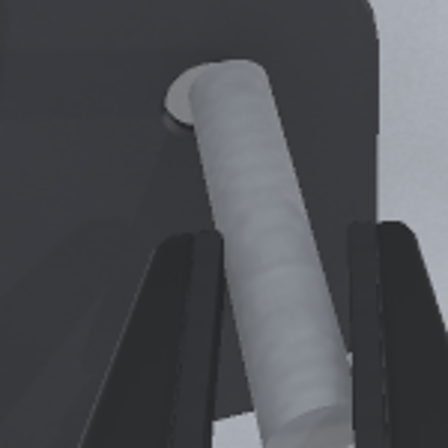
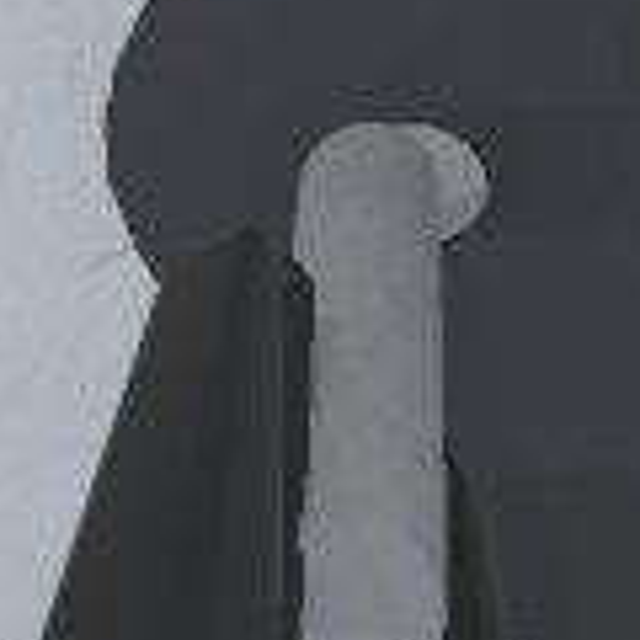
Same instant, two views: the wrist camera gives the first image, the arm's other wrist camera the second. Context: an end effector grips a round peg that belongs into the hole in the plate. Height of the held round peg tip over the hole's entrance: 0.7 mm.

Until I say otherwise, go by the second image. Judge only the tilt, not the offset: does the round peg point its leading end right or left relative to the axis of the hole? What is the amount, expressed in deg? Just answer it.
6° left

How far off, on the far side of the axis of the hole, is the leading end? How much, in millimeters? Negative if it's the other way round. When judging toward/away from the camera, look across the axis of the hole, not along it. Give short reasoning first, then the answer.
The second image: leading end at [369, 188], hole at [414, 195]
The first image: leading end at [228, 88], hole at [208, 101]
Let g be the gap along the axis, d the offset away from the second image's camera, and s the offset to the right in the second image
s ≈ -2.4 mm
In the second image it looks 0.1 mm out along the axis: 0.57 g + 0.82 d + 0.01 s = 0.1
In the first image it looks -0.6 mm out along the axis: 0.66 g - 0.55 d + 0.52 s = -0.6
Solving: g = 0.7 mm, d = -0.3 mm
Final answer: -0.3

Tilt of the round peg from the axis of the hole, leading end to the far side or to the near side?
Far side

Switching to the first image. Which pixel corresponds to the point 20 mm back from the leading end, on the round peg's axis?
[277, 284]

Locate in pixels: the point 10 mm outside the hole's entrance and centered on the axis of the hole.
[226, 179]

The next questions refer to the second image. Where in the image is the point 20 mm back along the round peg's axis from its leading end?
[359, 420]

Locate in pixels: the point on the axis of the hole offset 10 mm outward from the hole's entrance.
[388, 317]

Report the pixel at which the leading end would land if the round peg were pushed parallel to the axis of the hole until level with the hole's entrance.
[371, 180]

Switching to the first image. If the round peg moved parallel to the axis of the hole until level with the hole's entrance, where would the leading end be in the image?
[227, 83]
